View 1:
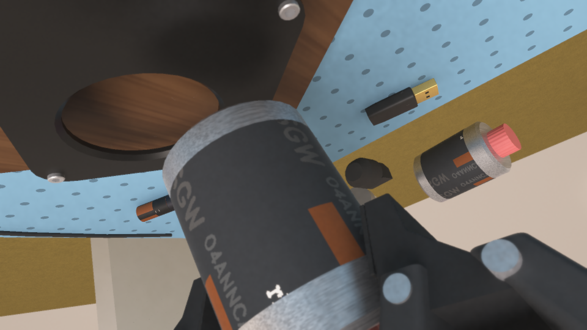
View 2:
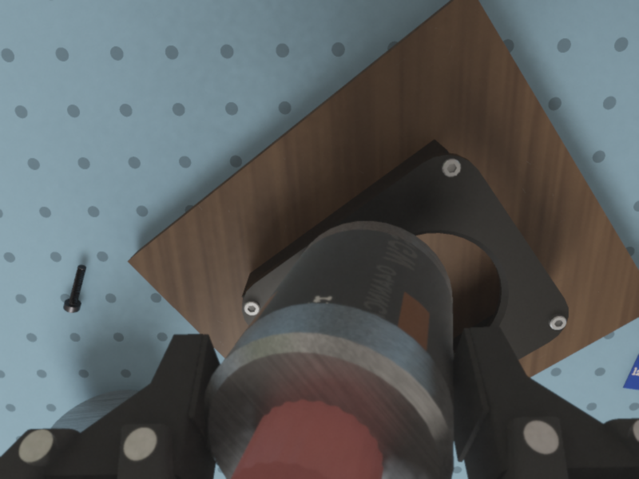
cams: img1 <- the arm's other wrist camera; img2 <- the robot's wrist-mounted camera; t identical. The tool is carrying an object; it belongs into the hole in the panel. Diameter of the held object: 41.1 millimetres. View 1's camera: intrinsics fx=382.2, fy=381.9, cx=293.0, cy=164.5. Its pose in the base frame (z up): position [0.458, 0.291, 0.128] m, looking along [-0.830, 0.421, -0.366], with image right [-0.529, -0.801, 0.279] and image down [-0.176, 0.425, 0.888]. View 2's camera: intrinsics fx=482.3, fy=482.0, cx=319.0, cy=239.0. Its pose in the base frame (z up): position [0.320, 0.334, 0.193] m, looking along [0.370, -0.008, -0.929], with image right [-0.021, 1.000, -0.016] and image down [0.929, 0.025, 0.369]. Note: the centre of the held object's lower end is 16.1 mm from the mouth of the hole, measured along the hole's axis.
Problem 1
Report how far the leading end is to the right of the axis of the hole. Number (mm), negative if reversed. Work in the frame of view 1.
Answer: 22.1
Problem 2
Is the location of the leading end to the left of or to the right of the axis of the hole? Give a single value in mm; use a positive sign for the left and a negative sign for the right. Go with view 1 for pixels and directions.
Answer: -22.1
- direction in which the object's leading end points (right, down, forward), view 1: [-0.46, -0.77, 0.45]
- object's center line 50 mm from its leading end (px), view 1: (324, 321)
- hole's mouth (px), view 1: (147, 124)
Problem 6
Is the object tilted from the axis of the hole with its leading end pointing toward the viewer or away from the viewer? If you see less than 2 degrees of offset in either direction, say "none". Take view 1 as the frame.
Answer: away
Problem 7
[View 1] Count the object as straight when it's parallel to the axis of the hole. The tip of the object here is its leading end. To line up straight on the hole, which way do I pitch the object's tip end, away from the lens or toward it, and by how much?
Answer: Toward the lens, 8.6°
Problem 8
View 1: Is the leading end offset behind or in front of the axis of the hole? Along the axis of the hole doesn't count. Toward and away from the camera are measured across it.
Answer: in front
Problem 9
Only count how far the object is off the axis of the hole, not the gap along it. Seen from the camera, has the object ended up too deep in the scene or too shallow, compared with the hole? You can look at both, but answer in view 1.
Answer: Too shallow
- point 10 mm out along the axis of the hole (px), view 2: (438, 319)
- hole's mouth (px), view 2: (430, 301)
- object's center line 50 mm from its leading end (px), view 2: (326, 427)
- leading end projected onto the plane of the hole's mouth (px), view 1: (222, 102)
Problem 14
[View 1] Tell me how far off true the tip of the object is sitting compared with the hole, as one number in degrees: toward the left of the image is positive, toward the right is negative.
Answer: 10.1°
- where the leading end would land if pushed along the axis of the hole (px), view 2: (366, 267)
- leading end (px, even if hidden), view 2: (370, 293)
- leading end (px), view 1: (234, 150)
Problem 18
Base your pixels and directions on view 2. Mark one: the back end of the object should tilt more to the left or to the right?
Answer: right
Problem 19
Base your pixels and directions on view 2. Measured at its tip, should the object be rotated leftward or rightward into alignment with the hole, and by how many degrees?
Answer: Leftward, 12.3°
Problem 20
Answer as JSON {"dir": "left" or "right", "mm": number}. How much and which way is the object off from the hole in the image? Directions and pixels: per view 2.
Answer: {"dir": "left", "mm": 15.2}
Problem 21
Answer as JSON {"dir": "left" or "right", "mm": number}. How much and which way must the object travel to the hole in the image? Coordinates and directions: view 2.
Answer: {"dir": "right", "mm": 15.2}
